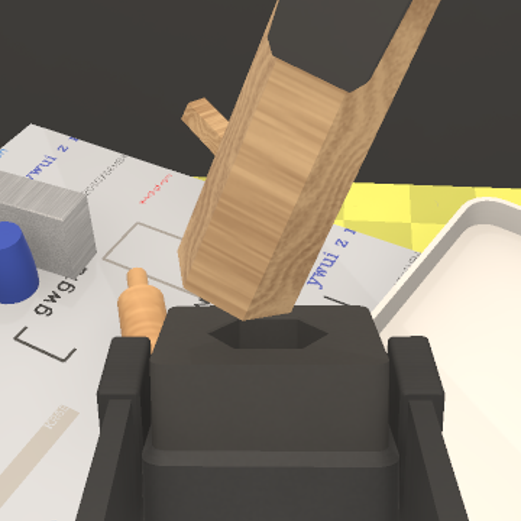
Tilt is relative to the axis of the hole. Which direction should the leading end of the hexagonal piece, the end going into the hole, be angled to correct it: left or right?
right
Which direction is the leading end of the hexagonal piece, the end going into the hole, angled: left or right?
left
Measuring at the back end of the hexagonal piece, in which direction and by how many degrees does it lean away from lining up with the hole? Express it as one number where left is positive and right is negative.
-22°
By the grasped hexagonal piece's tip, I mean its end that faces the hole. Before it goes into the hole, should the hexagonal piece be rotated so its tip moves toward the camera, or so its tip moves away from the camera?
It should be rotated so its tip moves toward the camera.
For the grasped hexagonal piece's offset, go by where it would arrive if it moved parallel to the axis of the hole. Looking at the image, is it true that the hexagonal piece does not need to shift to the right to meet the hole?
No
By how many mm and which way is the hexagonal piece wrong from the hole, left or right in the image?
4.9 mm left
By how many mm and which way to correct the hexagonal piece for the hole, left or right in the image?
4.9 mm right
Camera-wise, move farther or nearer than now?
Farther
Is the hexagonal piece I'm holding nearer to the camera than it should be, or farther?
It's nearer than it should be.
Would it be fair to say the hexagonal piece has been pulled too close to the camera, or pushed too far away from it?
pulled
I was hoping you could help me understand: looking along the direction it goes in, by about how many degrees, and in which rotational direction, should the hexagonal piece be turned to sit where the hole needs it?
17° counterclockwise
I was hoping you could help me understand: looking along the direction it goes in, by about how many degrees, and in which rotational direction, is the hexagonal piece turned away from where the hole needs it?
17° clockwise
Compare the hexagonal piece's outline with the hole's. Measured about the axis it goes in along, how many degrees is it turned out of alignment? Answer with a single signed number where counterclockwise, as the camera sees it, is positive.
-17 degrees
